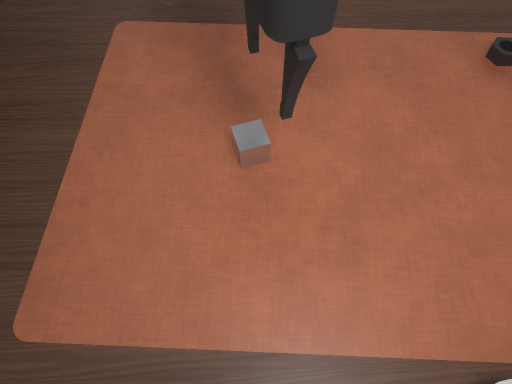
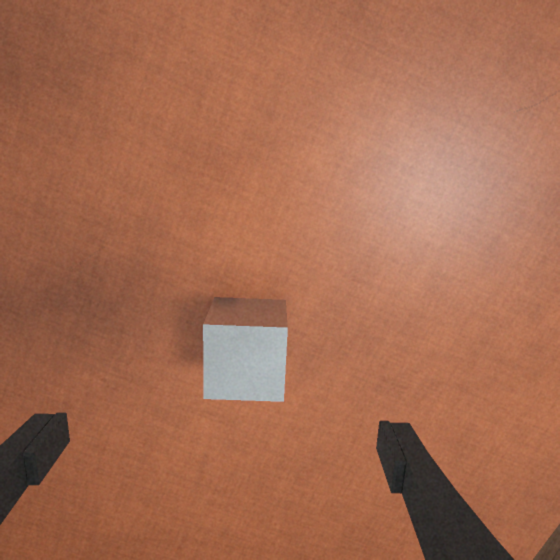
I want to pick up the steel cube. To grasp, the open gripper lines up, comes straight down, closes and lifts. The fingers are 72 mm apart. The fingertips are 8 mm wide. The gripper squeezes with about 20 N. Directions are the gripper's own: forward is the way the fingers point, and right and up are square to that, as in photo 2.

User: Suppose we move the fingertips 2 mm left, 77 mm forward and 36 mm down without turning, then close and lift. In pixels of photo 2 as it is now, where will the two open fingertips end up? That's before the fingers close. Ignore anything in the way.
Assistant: (155, 388) and (324, 392)

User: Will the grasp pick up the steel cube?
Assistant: No
